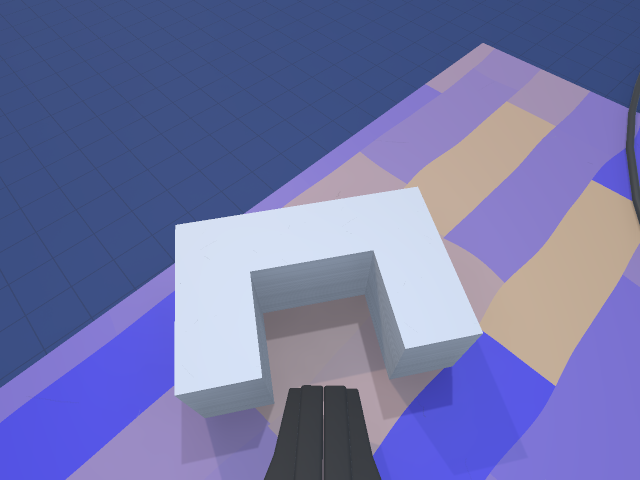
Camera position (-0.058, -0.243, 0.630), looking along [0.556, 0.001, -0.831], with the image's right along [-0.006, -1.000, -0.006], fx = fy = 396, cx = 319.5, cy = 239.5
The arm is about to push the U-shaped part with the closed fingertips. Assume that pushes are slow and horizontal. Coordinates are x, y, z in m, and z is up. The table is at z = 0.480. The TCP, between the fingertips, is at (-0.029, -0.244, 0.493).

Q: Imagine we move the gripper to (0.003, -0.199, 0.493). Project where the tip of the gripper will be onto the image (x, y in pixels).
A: (203, 308)

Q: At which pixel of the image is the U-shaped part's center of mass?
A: (314, 286)

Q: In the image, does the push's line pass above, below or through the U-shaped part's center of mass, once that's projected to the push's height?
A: Below it

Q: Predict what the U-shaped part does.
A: It slides, and turns clockwise by about 40° (seen from above).

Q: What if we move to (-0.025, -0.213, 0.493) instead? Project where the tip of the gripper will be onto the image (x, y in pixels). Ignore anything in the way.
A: (230, 388)
